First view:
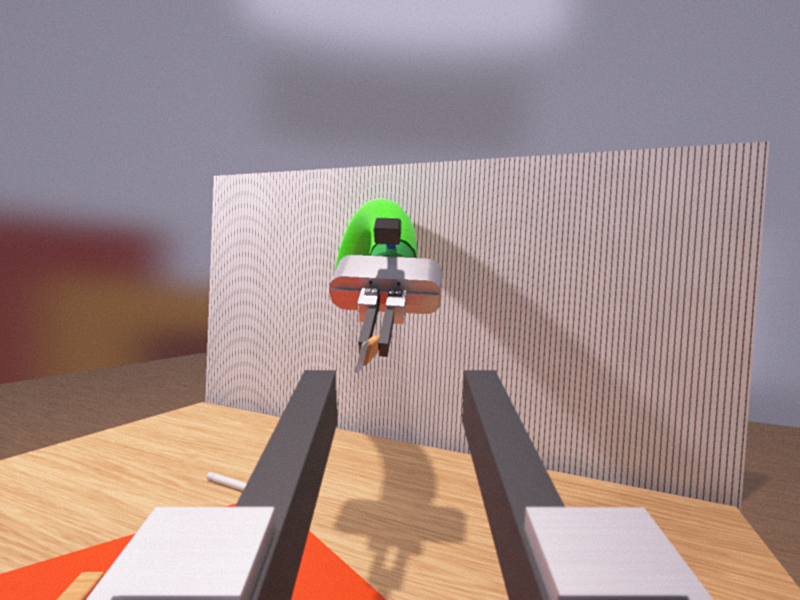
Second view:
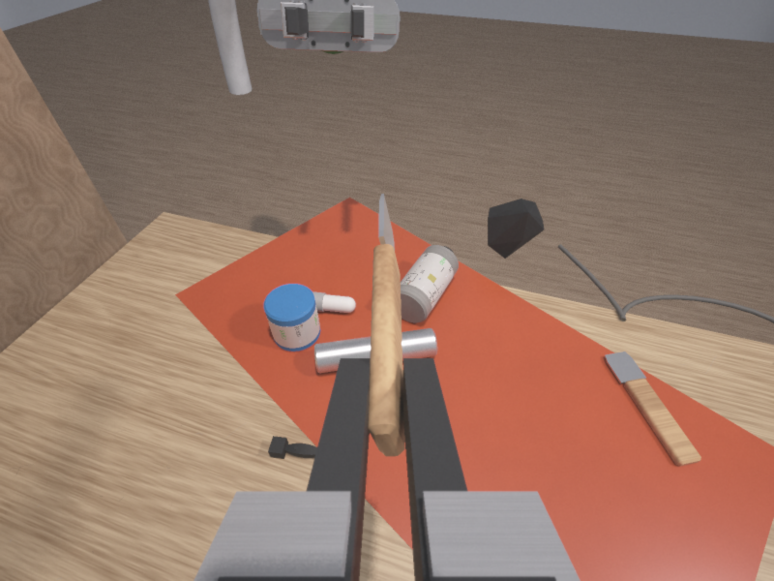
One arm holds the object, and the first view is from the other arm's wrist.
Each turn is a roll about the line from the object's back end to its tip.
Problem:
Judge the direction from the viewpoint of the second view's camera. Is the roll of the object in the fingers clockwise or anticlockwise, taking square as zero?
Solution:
anticlockwise

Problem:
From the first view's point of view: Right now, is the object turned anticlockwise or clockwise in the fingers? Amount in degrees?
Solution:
clockwise, 11°

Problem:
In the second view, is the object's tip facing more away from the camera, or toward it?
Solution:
away
